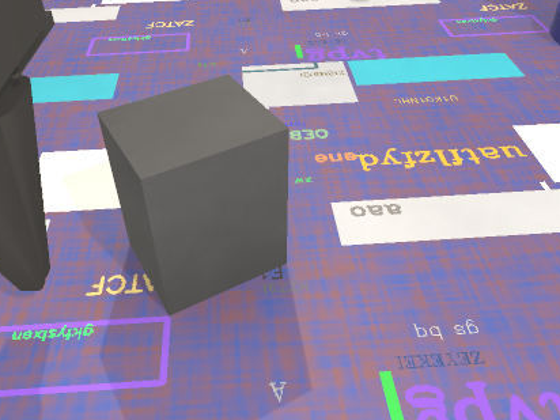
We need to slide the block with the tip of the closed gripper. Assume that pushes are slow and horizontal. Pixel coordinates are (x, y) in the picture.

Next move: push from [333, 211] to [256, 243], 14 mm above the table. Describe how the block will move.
It slides, and turns clockwise by about 30° (seen from above).
